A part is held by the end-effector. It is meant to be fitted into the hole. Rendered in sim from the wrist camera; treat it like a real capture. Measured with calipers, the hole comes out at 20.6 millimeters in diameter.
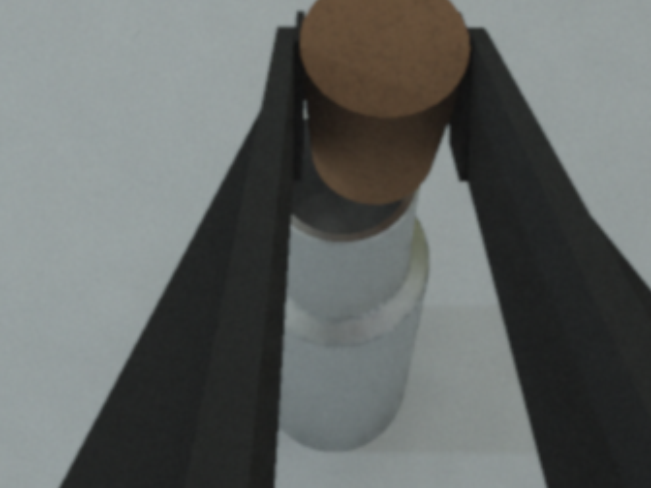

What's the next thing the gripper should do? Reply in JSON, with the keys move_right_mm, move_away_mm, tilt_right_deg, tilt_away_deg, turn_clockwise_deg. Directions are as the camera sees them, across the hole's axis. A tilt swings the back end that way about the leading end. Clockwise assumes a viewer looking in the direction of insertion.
{"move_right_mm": -4.4, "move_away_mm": -0.4, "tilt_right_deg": -1, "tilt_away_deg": 1, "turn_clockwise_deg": 0}
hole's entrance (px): (342, 169)
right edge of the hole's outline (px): (410, 173)
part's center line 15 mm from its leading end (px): (378, 96)
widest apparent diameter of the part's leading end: 124 px
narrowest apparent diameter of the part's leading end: 111 px
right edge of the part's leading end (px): (435, 150)
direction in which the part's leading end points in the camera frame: [-0.03, 0.56, 0.83]
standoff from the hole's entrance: 7.2 mm
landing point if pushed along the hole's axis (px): (371, 168)
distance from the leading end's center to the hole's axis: 4.4 mm
